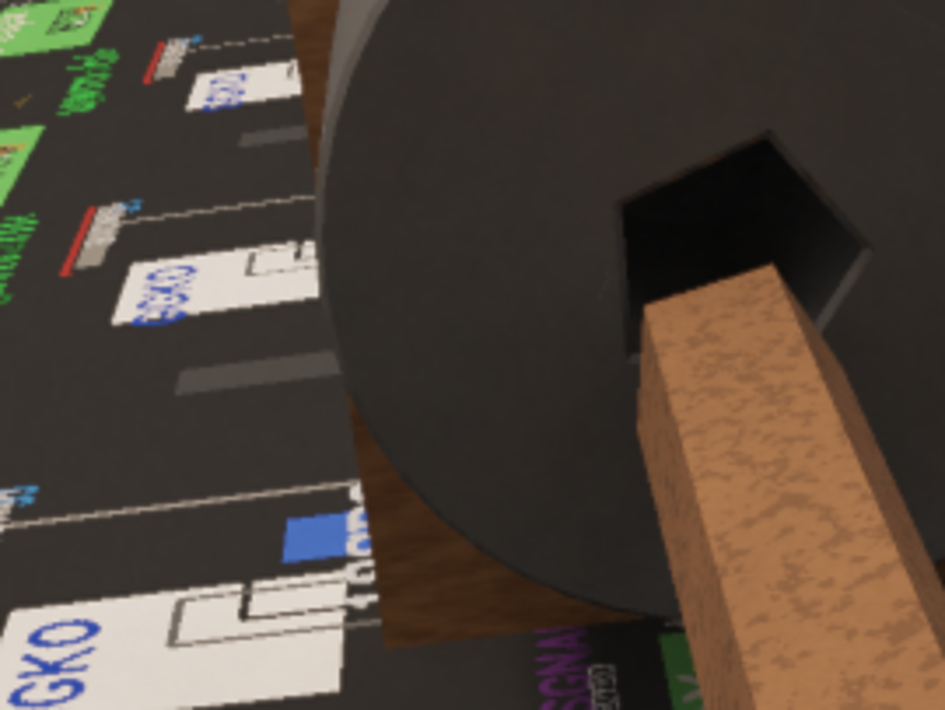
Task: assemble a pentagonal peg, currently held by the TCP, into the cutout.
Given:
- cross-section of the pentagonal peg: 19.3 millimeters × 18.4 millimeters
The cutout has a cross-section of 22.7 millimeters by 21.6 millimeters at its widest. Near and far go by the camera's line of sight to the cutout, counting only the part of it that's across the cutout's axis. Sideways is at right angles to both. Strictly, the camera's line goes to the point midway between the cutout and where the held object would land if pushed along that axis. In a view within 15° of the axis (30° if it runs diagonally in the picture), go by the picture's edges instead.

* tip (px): (730, 367)
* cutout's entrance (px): (733, 268)
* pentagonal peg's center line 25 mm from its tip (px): (768, 477)
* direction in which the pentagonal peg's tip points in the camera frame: [0.01, -0.53, 0.85]
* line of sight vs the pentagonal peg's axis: 23 deg
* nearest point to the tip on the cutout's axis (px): (738, 281)
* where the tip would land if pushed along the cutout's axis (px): (725, 353)

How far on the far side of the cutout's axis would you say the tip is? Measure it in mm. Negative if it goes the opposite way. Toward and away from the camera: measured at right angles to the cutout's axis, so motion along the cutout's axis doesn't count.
7.4

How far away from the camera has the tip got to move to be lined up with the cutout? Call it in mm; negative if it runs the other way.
-7.4

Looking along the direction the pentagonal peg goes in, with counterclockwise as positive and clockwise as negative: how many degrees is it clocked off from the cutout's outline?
-7°

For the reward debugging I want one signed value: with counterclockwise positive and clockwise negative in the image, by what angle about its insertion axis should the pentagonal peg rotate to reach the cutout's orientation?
7°

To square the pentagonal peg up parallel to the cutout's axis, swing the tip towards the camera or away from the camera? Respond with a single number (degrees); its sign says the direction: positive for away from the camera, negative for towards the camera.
1

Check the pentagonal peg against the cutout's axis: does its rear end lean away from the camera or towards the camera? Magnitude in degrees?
1 deg away
